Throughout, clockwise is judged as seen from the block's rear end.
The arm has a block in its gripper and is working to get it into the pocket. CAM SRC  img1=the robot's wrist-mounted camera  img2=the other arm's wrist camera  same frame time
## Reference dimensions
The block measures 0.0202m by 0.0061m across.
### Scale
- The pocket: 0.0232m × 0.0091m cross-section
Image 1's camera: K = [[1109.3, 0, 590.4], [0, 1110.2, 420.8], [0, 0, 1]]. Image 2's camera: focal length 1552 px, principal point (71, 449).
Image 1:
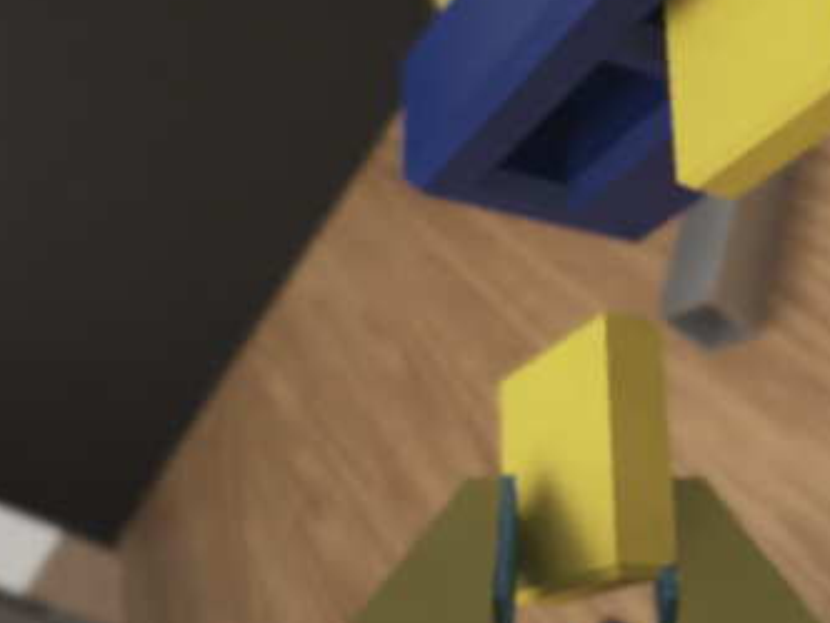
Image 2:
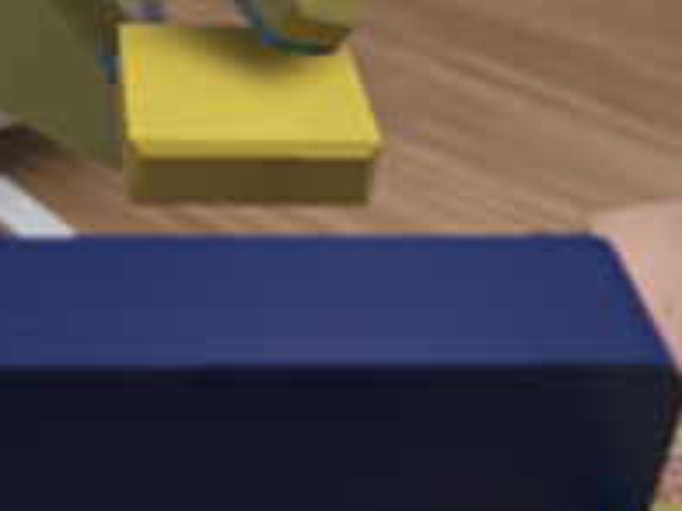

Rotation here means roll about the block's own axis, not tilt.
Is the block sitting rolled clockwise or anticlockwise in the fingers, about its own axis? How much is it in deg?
clockwise, 30°
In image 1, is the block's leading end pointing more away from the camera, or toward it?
away
